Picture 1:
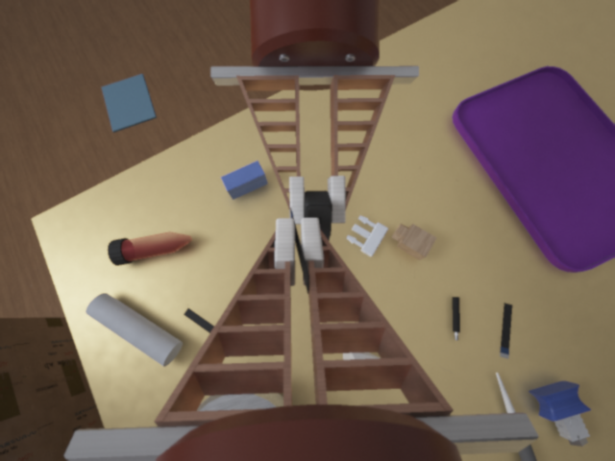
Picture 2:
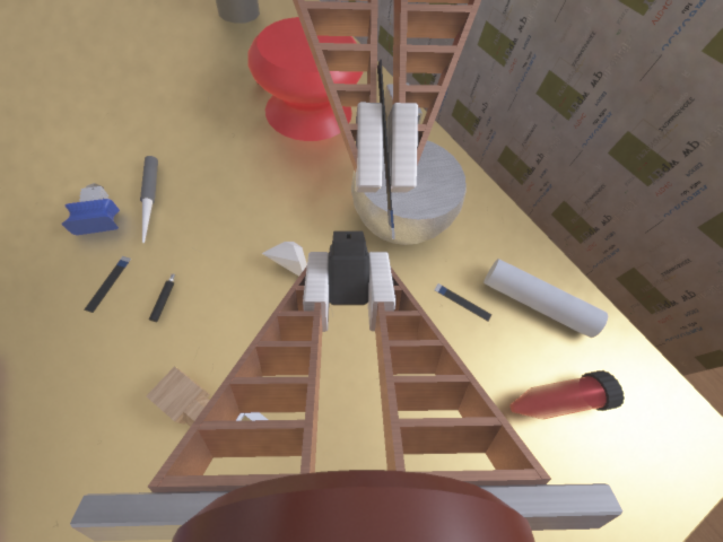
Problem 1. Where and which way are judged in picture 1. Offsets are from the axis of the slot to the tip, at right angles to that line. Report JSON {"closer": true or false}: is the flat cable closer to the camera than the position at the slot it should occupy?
{"closer": true}
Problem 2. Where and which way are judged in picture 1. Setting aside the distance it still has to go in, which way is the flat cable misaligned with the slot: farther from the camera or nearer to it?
Nearer
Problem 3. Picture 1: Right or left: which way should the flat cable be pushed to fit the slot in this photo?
It should be pushed to the right.
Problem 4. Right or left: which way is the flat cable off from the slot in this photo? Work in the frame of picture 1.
It's off to the left.
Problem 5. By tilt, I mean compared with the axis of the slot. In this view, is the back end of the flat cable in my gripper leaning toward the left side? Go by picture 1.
No
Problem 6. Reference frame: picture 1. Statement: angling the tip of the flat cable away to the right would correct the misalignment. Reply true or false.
true
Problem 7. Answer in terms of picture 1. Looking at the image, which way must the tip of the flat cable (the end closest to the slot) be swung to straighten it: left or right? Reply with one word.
right
